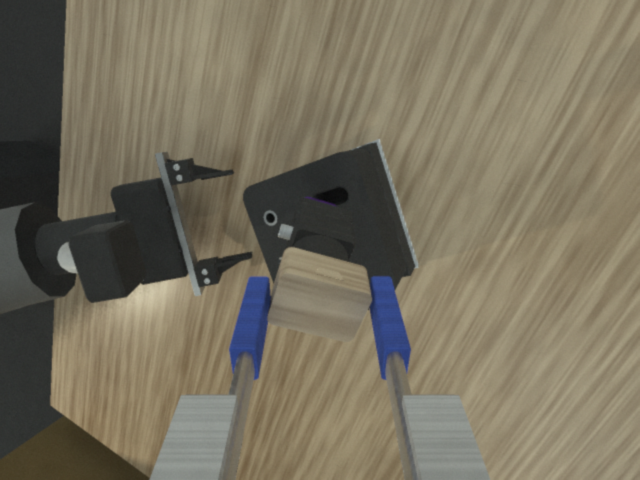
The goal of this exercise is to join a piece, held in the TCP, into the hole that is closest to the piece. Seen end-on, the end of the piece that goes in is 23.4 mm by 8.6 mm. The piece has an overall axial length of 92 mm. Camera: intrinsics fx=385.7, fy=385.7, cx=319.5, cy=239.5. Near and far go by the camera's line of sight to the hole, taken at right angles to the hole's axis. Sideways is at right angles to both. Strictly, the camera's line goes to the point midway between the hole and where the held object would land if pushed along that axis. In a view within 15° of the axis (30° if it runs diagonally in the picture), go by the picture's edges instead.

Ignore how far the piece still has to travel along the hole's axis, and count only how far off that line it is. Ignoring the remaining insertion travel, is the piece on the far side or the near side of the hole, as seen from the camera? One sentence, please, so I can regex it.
It is on the far side.

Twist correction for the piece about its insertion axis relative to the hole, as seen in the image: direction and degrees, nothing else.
counterclockwise 41°

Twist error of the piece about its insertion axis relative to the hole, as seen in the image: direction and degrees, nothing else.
clockwise 41°

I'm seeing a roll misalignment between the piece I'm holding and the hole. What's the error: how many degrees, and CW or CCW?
41° CW

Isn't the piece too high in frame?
No

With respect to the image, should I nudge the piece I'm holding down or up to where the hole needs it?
up

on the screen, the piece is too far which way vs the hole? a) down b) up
a

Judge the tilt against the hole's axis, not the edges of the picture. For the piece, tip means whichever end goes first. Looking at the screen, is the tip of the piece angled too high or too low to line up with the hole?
Too high

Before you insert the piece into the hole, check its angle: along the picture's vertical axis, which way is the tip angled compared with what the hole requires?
Up

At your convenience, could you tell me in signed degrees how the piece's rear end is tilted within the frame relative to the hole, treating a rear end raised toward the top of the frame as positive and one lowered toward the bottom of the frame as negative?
-22°

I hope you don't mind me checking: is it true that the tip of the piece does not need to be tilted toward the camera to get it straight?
No

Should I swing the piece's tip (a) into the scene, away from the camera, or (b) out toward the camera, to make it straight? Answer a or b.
b

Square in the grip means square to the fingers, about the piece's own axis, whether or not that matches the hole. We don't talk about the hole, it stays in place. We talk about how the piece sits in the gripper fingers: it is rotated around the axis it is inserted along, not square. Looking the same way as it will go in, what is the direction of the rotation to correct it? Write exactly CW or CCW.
CCW
